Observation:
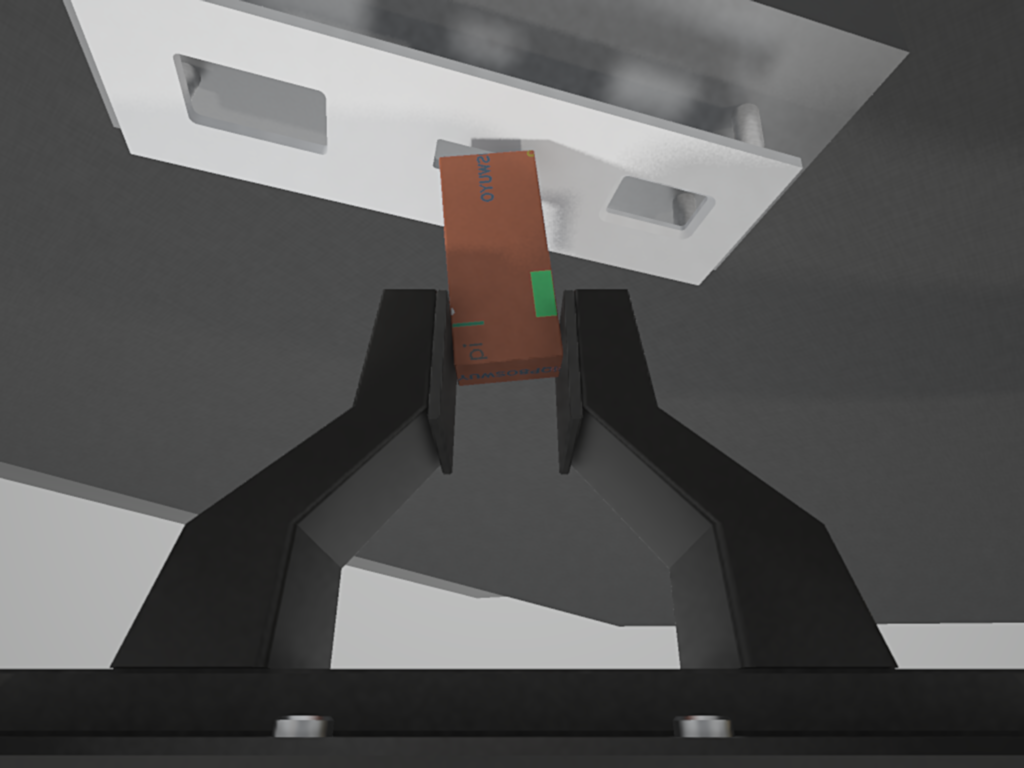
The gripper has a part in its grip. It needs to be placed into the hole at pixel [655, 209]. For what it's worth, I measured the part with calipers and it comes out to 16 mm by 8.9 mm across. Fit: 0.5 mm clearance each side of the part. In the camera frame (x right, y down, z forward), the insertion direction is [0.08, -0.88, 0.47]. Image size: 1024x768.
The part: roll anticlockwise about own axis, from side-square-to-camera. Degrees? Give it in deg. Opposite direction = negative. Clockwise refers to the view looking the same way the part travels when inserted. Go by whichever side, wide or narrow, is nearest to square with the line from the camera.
-3
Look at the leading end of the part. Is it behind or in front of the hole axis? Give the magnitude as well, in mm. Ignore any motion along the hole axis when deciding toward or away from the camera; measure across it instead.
13.0 mm in front
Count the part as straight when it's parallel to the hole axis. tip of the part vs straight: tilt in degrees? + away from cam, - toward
-8°
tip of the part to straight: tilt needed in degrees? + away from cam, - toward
+8°
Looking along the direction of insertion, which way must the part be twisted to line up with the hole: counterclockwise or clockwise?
clockwise
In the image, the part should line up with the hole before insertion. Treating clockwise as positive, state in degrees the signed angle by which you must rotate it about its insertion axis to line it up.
+14°
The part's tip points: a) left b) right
a
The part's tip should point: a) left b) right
b
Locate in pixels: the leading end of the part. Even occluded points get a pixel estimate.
(487, 170)
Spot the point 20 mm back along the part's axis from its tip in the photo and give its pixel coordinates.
(498, 271)
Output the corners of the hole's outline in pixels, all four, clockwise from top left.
(624, 179), (710, 201), (684, 235), (604, 216)
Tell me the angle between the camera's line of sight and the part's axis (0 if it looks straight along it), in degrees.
51
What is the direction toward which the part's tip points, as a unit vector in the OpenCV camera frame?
[-0.10, -0.93, 0.35]
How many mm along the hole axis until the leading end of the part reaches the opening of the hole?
4.3 mm
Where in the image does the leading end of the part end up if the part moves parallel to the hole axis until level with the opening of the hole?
(489, 153)
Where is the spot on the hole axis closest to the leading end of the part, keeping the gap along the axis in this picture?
(656, 226)
